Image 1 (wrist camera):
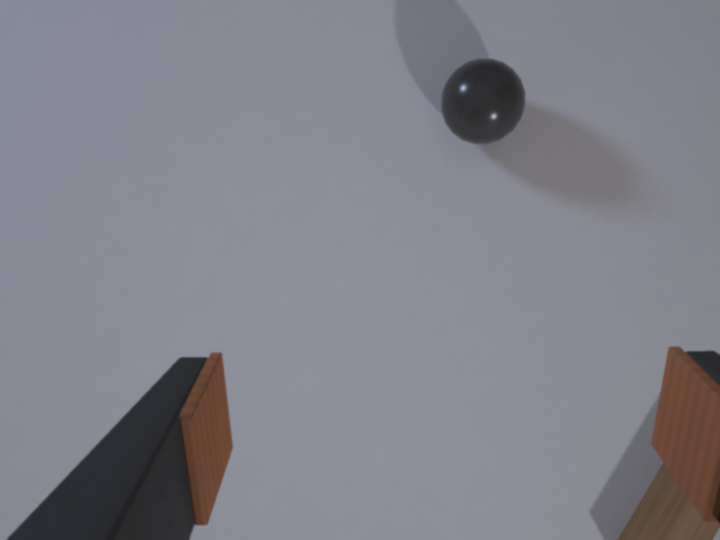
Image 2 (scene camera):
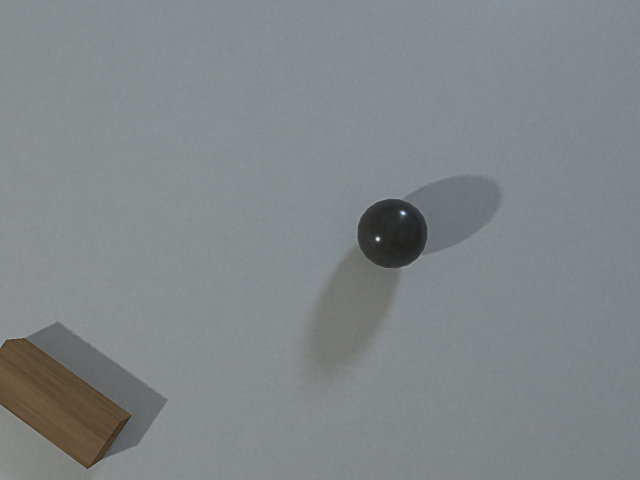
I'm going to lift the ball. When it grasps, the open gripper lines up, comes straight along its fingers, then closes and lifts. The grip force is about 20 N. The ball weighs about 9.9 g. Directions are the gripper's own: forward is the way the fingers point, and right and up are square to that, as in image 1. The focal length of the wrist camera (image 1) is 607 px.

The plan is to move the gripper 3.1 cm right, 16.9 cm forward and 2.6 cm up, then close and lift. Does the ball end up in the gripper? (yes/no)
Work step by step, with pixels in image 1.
Open fingertips: [394, 101] and [556, 98]
Their height above the table: 1.1 cm
Way in: clear.
The fingers overlap it by 2.2 cm from their tips.
Width at the pads: 3.1 cm
Once gripped, the pads press on it head-on.
Weight: about 9.9 g
Center of mass: [482, 102]
The pads can hold that.
Answer: yes

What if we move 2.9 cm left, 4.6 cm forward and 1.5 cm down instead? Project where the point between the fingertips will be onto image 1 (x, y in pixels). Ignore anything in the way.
[289, 343]

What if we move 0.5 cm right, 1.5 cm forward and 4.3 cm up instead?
[476, 85]

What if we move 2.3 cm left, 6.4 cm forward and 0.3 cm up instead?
[317, 244]

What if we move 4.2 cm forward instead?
[419, 288]

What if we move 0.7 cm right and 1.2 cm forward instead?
[476, 358]

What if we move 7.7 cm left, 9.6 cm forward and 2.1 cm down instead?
[156, 284]
